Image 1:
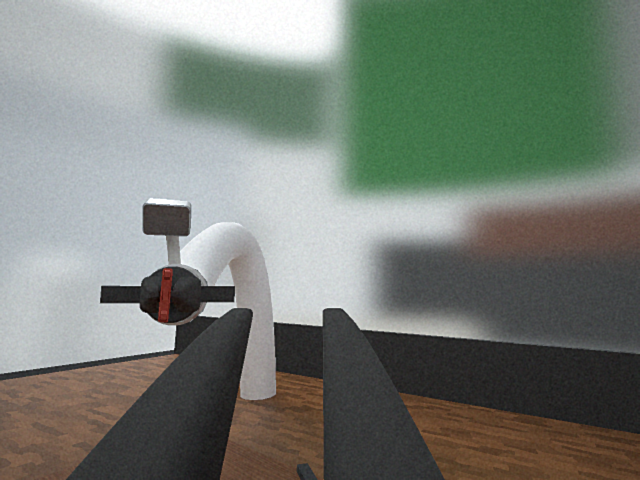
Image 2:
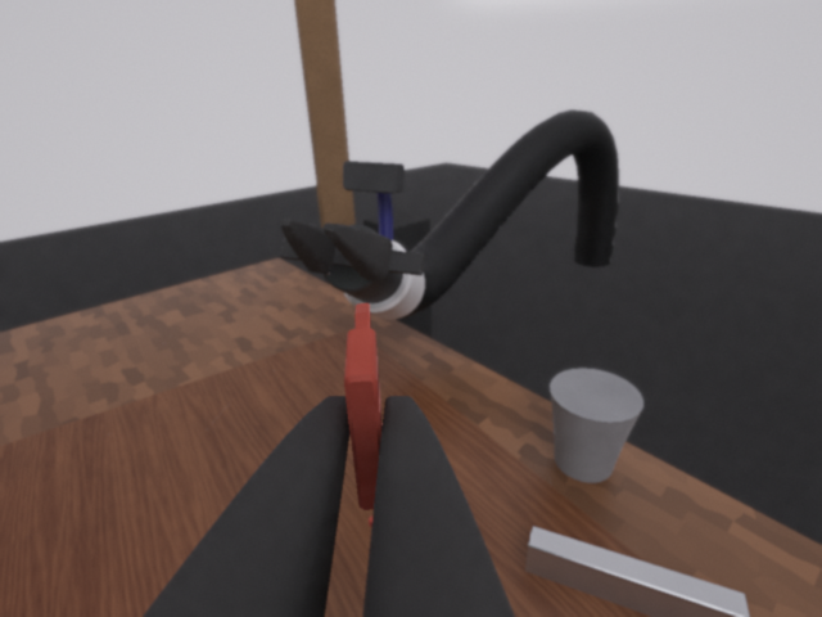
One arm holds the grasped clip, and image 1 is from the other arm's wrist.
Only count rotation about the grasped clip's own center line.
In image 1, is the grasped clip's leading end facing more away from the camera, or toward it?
toward

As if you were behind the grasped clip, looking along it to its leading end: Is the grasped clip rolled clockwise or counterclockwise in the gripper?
counterclockwise

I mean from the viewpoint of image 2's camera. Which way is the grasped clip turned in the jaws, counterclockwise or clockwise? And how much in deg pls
2° counterclockwise
